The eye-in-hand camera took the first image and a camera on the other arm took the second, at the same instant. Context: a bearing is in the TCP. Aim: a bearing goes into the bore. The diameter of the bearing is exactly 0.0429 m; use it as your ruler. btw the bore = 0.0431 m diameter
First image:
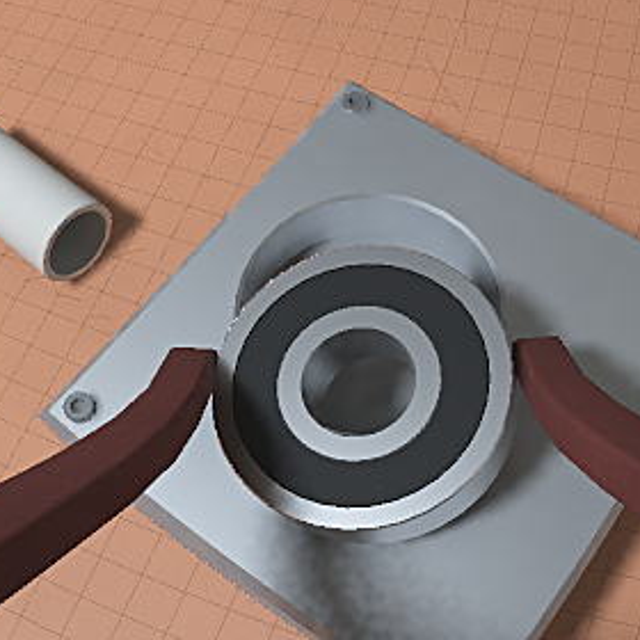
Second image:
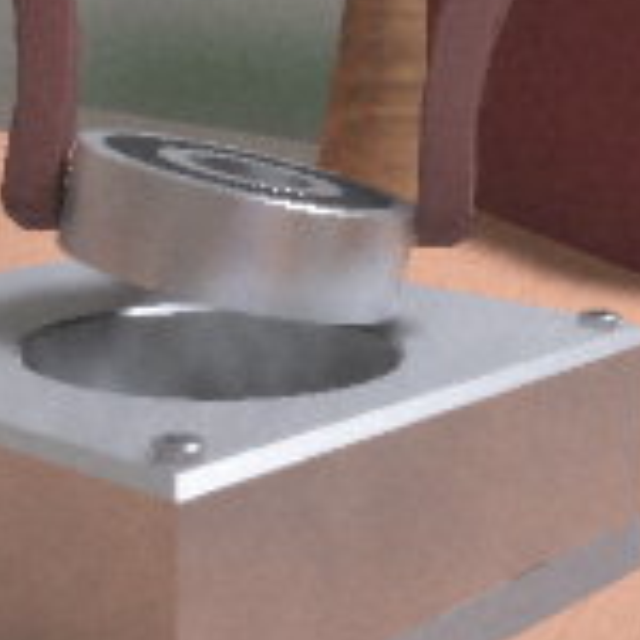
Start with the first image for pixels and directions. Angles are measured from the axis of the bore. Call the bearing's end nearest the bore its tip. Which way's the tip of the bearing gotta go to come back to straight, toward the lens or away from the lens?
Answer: Toward
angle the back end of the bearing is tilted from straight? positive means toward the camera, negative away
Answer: +2°
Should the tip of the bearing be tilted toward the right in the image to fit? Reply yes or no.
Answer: no
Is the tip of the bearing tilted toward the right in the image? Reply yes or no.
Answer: yes
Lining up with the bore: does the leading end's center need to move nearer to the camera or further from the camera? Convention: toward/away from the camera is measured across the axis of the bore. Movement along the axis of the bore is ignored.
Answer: Further
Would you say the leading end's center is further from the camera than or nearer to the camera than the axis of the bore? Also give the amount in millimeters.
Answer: Nearer, 18.5 mm
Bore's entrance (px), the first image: (370, 308)
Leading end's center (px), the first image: (375, 406)
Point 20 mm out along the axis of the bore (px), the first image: (371, 253)
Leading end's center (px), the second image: (228, 273)
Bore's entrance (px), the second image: (212, 347)
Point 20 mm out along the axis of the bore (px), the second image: (213, 173)
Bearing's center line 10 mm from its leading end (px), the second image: (245, 195)
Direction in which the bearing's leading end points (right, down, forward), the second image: [-0.23, 0.95, 0.20]
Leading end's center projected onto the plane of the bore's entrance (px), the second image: (227, 311)
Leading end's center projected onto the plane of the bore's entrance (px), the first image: (374, 415)
